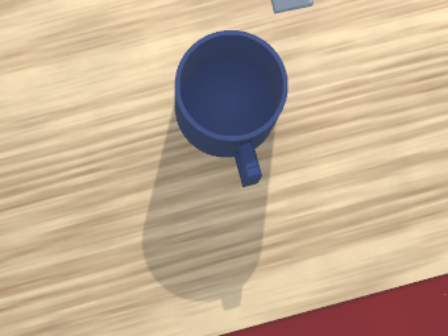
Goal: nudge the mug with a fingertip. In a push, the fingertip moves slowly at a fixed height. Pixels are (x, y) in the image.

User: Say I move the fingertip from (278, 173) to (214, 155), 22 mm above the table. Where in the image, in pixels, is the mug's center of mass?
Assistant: (230, 105)

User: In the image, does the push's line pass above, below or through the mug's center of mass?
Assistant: Below it

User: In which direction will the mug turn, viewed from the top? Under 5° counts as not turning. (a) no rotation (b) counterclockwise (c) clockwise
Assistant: c
